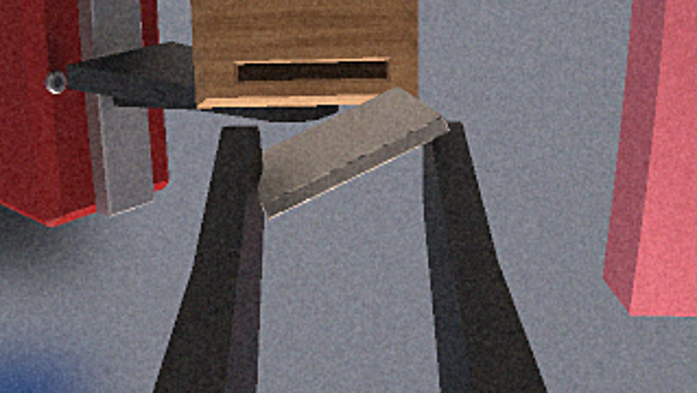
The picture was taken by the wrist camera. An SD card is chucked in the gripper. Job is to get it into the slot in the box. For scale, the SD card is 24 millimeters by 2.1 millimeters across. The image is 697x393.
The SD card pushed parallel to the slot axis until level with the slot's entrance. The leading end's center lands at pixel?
(329, 97)

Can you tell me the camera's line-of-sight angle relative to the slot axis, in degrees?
14

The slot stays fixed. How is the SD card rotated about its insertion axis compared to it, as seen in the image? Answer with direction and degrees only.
counterclockwise 23 degrees

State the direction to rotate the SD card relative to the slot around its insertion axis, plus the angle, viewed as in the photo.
clockwise, 23°

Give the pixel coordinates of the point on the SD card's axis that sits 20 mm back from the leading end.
(344, 150)

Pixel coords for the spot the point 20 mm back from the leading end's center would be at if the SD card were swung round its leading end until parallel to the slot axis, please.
(327, 170)

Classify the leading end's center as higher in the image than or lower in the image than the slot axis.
lower

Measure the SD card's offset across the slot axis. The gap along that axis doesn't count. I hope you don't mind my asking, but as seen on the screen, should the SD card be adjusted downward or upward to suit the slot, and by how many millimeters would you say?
Upward, 4 mm

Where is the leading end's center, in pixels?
(328, 126)

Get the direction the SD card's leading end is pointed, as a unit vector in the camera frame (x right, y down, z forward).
[-0.12, -0.08, 0.99]

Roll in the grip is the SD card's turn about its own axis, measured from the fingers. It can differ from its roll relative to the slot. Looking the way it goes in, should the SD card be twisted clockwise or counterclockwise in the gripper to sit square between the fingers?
It should be twisted clockwise in the gripper.

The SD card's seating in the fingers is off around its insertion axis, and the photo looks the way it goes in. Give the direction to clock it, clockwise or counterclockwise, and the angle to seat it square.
clockwise, 24°

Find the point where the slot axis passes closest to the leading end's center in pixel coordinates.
(310, 98)

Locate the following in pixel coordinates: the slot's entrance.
(312, 71)

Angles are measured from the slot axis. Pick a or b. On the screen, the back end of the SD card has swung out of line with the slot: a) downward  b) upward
b

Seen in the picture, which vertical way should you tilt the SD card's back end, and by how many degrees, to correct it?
Down, 8°

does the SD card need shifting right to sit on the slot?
no

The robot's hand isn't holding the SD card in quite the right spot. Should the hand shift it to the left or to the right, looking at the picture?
It should shift it to the left.
